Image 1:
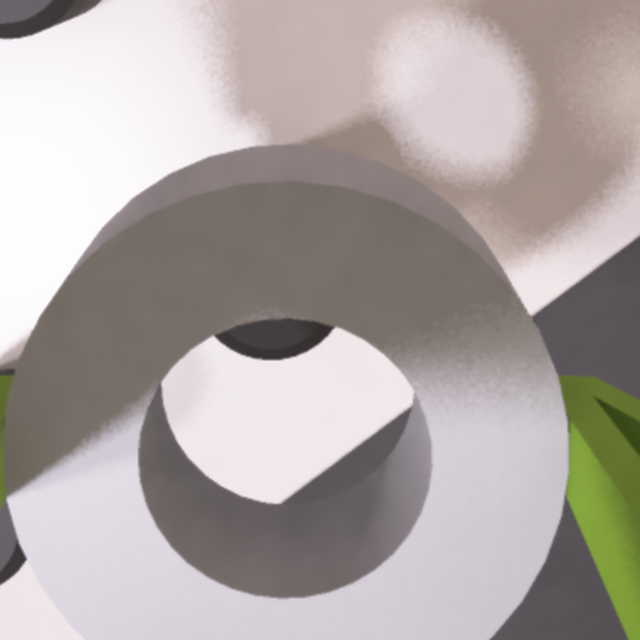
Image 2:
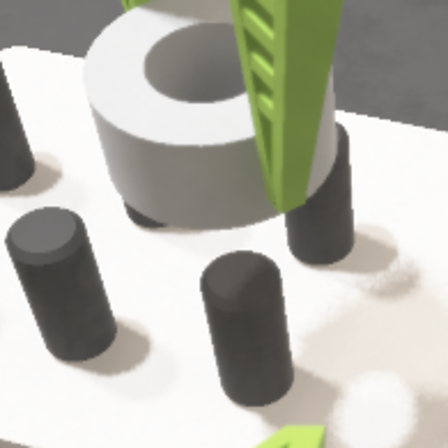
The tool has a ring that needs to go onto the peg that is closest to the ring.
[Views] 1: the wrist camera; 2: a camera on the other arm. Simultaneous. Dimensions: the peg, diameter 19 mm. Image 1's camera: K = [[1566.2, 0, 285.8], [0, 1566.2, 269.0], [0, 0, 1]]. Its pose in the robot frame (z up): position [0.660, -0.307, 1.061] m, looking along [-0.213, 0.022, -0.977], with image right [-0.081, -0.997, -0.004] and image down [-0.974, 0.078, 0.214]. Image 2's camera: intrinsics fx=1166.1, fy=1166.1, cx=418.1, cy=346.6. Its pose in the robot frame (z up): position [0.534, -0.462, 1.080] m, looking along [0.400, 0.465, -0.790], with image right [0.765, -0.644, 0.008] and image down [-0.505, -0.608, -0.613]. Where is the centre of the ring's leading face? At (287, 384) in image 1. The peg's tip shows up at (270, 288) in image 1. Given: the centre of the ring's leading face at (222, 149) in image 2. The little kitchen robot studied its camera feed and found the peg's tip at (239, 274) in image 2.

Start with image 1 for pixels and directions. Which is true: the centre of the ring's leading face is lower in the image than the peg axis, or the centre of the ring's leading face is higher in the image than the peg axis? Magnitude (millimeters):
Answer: 0.0 mm
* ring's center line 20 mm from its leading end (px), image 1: (285, 454)
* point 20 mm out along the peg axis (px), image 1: (267, 330)
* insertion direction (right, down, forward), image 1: [0.00, -0.21, 0.98]
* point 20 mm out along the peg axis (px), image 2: (229, 213)
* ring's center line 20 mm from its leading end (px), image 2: (209, 68)
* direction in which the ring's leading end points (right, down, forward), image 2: [0.00, 0.62, 0.79]
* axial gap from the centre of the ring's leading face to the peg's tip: 40.3 mm
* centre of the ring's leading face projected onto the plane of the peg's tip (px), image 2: (244, 280)
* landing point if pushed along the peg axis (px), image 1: (289, 288)
